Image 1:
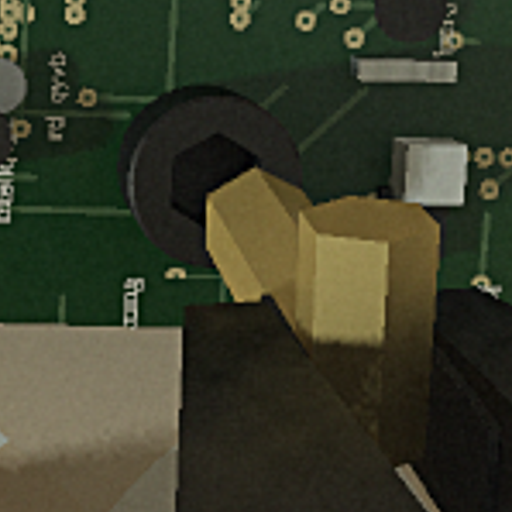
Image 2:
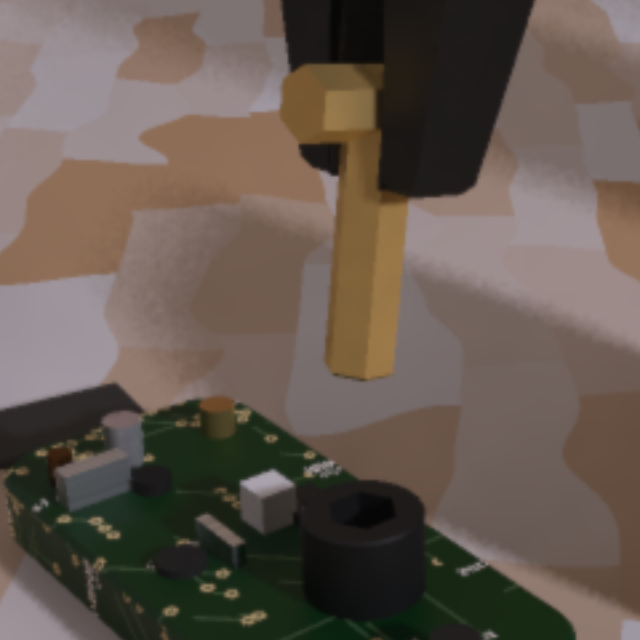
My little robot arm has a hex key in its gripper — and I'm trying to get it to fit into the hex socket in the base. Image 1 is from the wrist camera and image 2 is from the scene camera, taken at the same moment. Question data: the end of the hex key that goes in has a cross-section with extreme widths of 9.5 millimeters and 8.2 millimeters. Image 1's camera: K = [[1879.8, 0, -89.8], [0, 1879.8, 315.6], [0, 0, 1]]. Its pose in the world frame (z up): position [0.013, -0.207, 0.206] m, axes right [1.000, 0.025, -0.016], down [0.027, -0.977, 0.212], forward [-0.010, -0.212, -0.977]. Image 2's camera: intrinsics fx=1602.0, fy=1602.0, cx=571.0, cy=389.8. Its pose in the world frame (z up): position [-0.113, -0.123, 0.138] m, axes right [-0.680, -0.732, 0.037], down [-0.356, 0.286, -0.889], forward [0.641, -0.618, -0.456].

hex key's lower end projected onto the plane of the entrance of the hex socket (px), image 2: (361, 509)
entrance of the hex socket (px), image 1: (216, 183)
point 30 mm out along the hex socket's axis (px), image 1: (268, 235)
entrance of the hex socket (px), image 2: (362, 510)
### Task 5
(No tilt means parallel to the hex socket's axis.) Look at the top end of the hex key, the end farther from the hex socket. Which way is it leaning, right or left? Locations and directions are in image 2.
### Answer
Right
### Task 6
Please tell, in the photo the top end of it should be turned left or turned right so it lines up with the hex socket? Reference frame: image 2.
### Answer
left
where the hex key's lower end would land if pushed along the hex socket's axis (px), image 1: (217, 182)
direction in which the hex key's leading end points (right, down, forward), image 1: [-0.05, -0.38, 0.92]
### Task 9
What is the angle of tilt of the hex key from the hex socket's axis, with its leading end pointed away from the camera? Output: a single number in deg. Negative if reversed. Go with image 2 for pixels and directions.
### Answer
-9
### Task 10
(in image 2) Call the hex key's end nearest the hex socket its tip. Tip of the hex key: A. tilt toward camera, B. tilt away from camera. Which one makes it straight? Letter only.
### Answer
B
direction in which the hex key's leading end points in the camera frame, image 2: [-0.12, 0.95, 0.30]
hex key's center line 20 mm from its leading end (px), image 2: (370, 221)
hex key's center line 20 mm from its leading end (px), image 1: (308, 303)
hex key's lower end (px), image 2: (358, 371)
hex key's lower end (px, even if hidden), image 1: (252, 216)
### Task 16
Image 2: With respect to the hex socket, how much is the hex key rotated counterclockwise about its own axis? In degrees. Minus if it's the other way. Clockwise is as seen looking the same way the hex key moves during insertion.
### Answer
4
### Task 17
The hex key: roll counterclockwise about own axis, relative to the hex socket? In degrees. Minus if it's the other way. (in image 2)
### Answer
4
